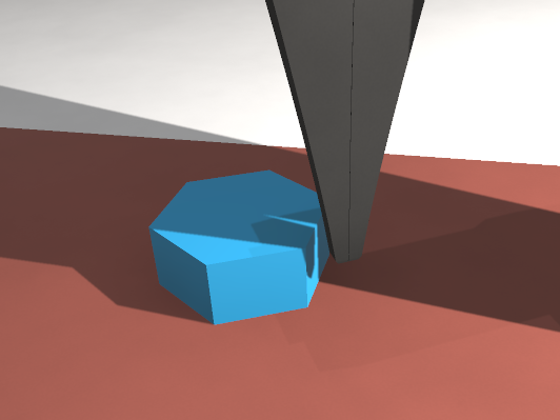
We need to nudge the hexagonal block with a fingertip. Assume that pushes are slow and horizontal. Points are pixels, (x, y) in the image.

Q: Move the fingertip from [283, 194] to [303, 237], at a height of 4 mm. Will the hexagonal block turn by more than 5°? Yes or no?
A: Yes
